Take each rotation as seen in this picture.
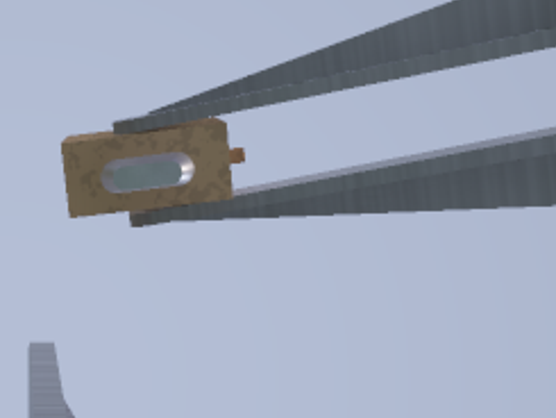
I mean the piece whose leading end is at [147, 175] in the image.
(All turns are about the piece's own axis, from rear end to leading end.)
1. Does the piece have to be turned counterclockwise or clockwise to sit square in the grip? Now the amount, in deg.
counterclockwise, 4°
